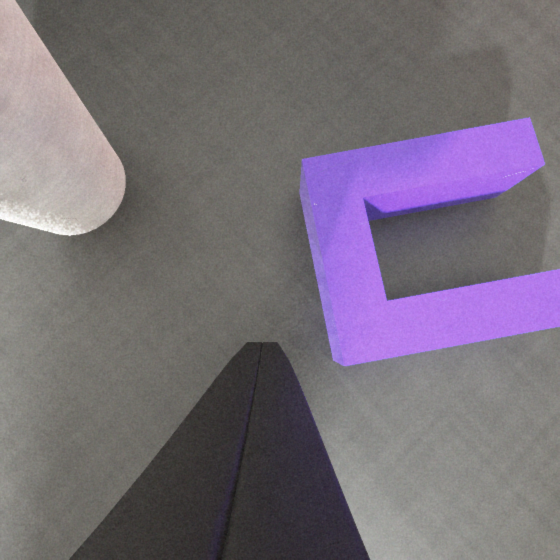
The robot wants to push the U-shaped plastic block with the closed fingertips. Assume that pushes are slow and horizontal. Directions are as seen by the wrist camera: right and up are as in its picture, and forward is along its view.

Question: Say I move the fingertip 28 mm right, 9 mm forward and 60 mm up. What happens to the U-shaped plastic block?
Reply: It slides, and turns clockwise by about 15° (seen from above).

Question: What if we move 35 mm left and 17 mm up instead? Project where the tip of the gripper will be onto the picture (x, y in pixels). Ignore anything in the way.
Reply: (171, 303)

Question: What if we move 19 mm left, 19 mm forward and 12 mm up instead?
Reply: (221, 313)

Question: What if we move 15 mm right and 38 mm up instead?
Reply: (303, 249)

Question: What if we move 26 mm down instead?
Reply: (262, 417)

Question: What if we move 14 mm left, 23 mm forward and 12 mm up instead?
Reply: (234, 310)
